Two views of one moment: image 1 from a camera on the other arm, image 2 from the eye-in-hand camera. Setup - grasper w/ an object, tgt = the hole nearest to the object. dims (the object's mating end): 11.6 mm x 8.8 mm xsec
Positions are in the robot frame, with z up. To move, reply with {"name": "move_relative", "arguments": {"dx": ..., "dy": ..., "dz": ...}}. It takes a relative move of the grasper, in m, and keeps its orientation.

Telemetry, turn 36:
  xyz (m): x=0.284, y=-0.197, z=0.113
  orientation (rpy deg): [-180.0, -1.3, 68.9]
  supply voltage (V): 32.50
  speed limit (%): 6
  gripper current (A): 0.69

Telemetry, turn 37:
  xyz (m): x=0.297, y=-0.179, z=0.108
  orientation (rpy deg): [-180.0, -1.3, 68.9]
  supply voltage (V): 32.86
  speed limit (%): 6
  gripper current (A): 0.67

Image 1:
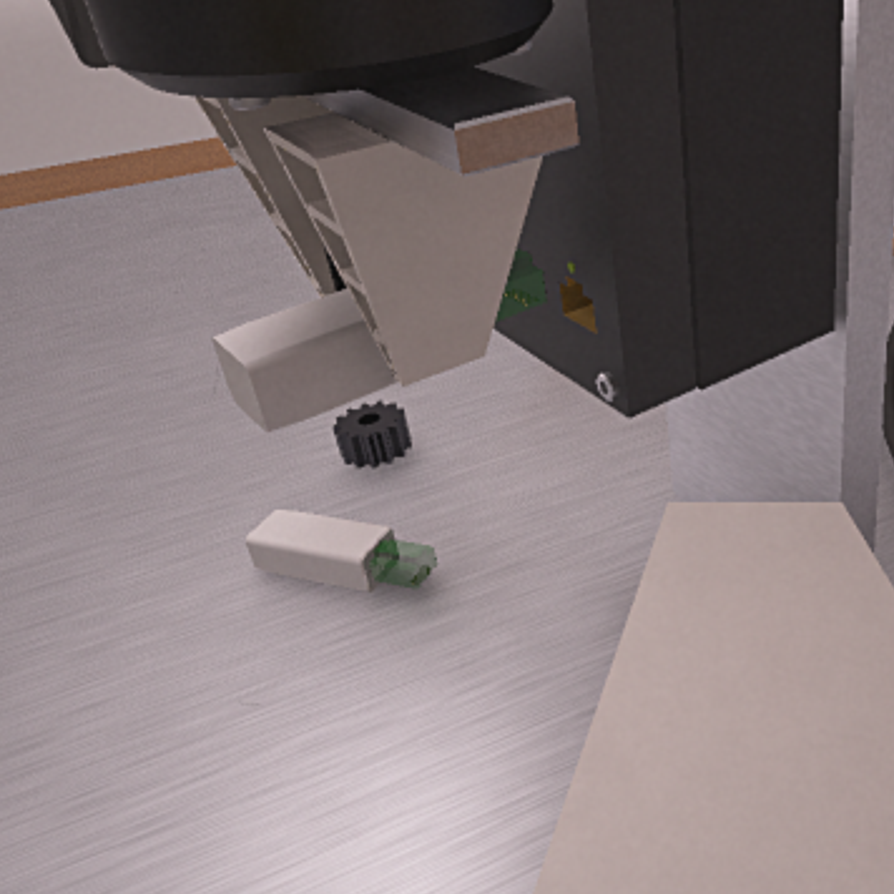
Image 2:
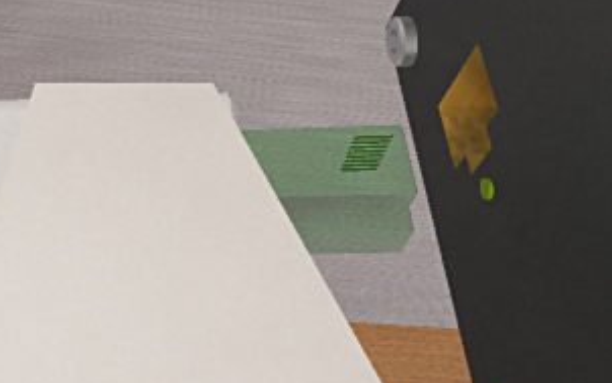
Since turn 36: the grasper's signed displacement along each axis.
x=0.013, y=0.018, z=-0.005
